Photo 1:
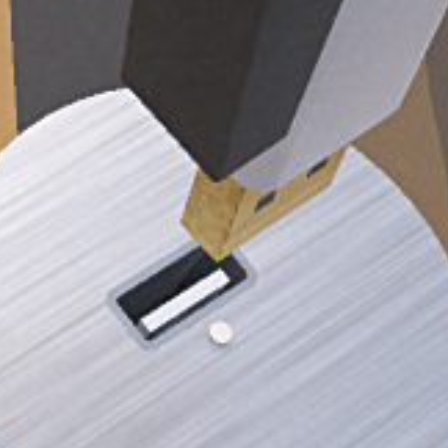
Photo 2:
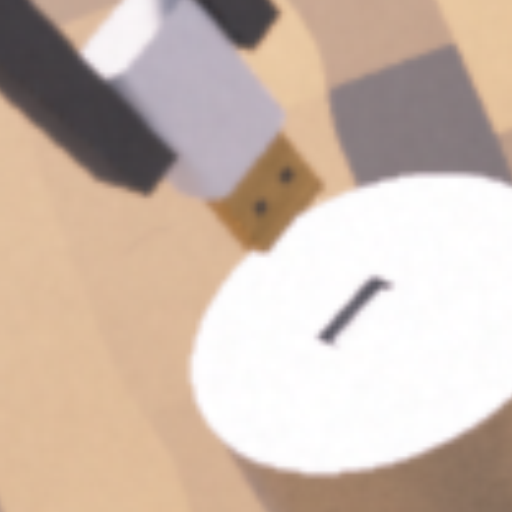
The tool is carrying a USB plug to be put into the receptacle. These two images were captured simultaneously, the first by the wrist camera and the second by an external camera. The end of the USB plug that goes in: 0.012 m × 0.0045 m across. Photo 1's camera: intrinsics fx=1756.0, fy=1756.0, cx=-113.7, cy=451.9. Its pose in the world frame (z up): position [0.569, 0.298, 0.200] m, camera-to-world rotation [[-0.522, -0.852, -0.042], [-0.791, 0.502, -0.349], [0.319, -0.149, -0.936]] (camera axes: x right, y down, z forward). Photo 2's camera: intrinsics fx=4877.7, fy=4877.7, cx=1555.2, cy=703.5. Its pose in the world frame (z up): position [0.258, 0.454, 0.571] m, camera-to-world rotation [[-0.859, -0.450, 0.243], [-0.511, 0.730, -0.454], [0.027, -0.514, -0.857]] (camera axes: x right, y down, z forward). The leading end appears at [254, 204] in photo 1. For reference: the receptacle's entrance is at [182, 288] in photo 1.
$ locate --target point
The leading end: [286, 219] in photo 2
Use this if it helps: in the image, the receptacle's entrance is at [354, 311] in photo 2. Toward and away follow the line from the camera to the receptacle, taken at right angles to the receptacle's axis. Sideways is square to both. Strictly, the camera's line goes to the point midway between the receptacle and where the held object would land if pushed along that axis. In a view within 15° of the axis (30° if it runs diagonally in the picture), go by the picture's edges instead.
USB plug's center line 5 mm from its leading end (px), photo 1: [269, 167]
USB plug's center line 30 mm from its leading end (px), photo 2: [150, 51]
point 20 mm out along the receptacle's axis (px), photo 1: [268, 175]
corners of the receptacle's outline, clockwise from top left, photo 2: [371, 272], [399, 282], [338, 350], [309, 340]
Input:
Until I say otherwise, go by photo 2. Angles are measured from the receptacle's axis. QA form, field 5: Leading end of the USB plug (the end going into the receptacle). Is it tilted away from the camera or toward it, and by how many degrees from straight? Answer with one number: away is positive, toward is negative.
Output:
-5.1°
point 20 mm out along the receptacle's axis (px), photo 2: [293, 202]
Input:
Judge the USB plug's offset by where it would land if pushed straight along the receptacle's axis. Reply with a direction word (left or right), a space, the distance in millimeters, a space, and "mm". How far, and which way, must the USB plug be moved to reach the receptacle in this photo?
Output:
right 1.8 mm
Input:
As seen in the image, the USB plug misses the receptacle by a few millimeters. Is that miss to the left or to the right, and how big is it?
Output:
To the left, 1.8 mm
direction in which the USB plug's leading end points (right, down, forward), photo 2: [0.35, 0.59, 0.73]
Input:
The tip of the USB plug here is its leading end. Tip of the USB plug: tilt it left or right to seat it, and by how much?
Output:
Left by 8.1°
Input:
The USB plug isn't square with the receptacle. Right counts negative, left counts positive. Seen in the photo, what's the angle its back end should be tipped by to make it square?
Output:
-8.1°
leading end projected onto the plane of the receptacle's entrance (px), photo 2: [349, 330]
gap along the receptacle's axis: 0.0203 m
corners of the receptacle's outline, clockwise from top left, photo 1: [113, 299], [216, 234], [250, 276], [147, 343]
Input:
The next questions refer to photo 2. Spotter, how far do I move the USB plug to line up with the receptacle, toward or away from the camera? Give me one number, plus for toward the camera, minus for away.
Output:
-2.7 mm
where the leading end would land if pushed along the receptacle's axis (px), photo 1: [168, 316]
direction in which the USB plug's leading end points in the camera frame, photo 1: [-0.03, 0.43, 0.90]
